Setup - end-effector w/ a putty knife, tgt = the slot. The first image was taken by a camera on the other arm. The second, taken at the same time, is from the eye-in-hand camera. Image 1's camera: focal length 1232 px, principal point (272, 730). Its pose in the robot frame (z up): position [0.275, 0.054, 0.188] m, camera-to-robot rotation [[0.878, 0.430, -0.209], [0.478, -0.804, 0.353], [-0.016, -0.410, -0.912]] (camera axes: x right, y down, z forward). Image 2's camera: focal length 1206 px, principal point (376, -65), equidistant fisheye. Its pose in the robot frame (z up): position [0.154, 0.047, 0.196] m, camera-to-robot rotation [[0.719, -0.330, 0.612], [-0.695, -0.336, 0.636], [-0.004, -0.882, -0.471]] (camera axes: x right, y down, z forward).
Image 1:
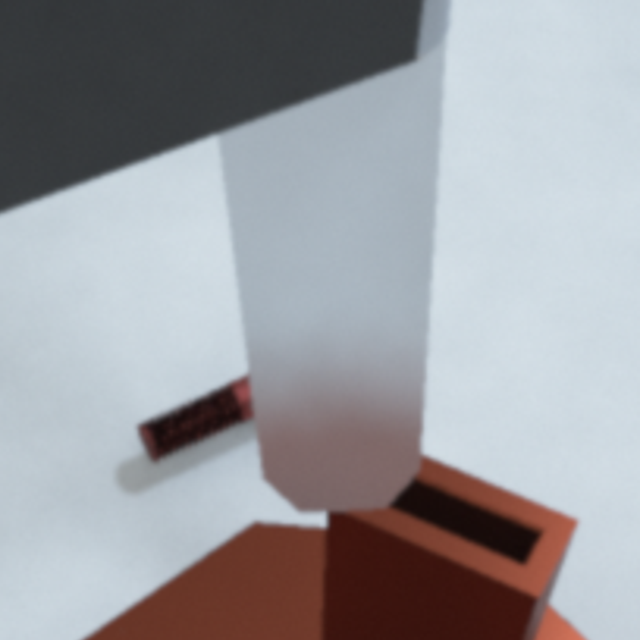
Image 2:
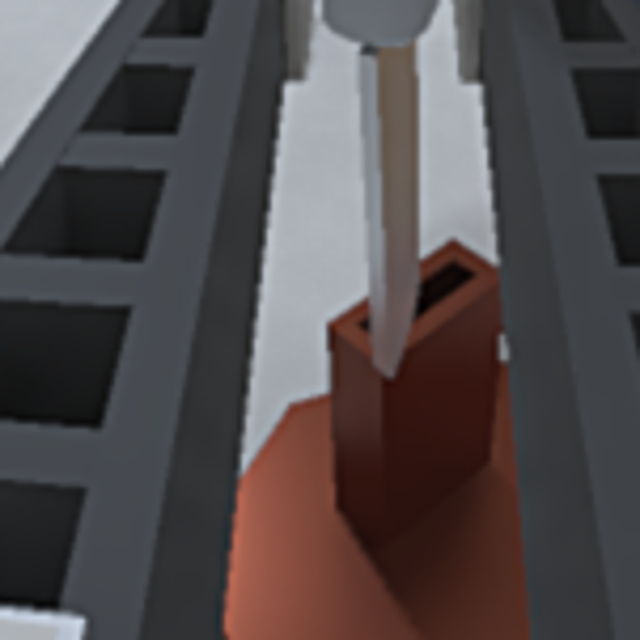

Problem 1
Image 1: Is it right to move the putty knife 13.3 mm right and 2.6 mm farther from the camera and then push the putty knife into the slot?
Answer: Not yet. Swing the putty knife's top 3.2 deg right, pivoting on its bottom. Turn it 30.0 deg clockwise, as seen from its top. Then make that move, and slide it straight in.
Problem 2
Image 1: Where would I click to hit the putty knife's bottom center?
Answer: (342, 507)
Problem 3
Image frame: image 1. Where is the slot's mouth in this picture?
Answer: (452, 512)
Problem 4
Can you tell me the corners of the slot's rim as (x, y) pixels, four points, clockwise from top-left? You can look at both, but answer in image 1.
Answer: (384, 462), (541, 530), (523, 563), (365, 494)
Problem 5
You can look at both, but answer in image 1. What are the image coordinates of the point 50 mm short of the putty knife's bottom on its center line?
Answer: (330, 160)
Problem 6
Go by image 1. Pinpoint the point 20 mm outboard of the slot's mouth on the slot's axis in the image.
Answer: (474, 405)
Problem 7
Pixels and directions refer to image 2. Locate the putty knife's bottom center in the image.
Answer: (398, 351)
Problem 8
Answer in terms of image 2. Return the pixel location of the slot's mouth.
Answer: (419, 298)
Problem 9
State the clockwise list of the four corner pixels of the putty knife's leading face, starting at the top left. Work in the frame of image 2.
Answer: (404, 325), (410, 326), (392, 378), (385, 376)
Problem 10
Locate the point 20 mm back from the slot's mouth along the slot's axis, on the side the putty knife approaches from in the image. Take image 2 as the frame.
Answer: (422, 202)
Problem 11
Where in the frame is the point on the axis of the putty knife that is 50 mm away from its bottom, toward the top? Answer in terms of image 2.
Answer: (390, 86)
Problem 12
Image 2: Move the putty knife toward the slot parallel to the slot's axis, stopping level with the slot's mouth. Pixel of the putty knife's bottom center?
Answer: (398, 360)
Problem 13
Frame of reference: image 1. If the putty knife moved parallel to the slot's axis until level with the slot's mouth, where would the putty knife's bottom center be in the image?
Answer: (341, 516)
